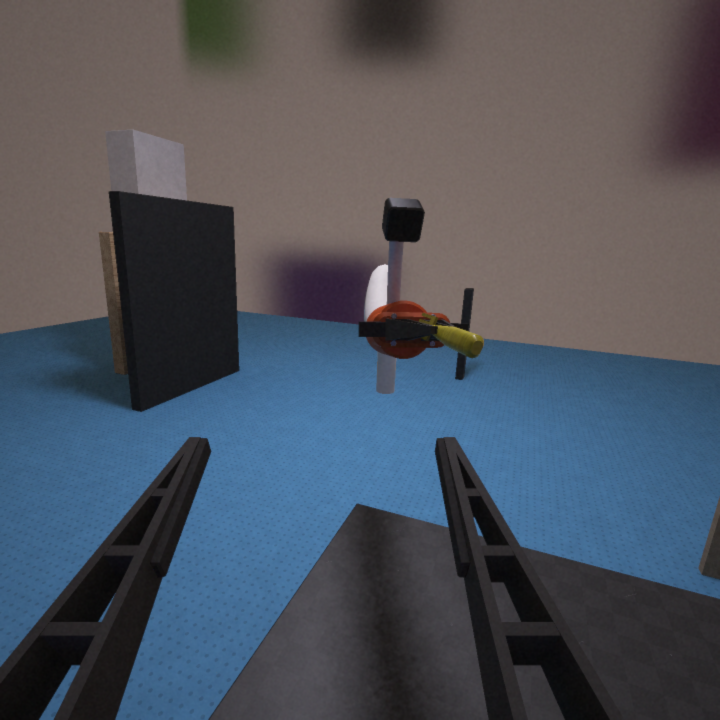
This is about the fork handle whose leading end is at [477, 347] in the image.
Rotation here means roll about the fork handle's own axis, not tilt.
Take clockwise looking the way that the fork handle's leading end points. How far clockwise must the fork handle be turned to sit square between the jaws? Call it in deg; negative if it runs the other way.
21

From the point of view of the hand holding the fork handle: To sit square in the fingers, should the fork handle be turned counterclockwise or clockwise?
Clockwise
